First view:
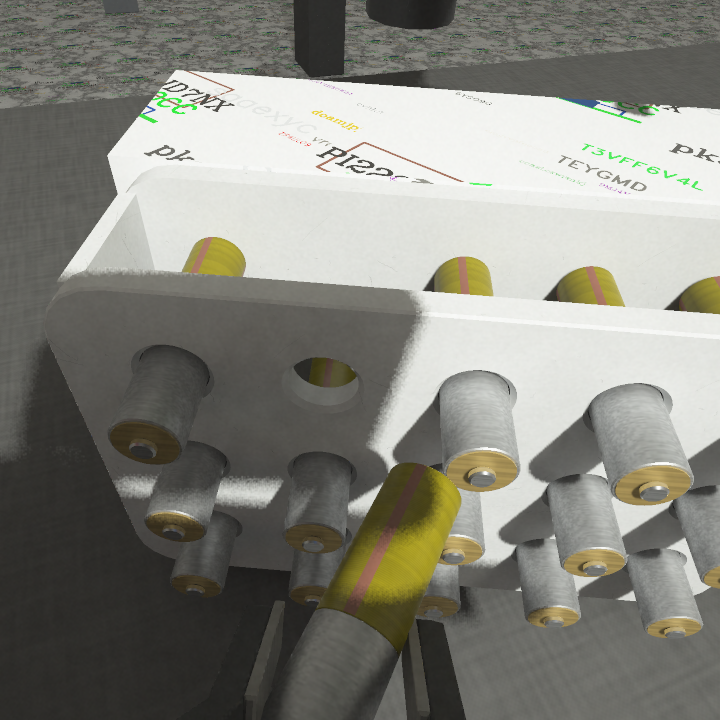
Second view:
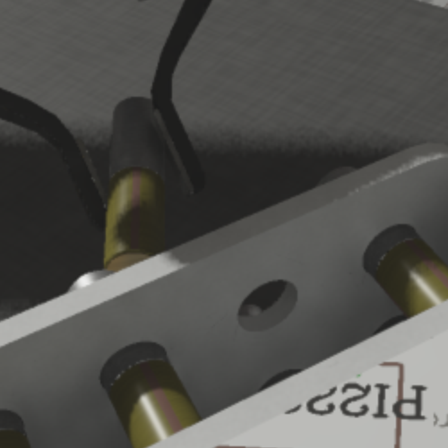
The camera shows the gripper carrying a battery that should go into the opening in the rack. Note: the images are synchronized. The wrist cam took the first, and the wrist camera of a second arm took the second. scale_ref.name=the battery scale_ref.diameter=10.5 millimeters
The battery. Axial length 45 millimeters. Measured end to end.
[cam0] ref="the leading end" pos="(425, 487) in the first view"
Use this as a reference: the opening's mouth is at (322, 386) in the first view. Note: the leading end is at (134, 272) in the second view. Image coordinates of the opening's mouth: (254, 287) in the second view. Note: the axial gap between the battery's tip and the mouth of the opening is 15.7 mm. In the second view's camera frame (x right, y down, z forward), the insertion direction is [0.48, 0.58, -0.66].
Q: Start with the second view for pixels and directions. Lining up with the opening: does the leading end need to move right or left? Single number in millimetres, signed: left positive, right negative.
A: -15.6
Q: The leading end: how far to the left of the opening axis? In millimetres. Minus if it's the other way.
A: 15.6
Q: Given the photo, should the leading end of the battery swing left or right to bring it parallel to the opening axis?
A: Right
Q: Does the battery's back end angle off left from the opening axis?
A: No
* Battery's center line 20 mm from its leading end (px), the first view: (362, 620)
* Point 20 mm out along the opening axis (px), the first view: (306, 500)
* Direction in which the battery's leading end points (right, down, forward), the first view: [0.44, -0.62, 0.65]
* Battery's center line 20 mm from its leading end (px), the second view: (136, 194)
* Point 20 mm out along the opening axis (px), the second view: (206, 217)
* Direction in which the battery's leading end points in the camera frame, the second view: [0.12, 0.69, -0.71]
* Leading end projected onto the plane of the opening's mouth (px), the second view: (169, 332)
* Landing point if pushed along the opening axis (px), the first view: (423, 400)
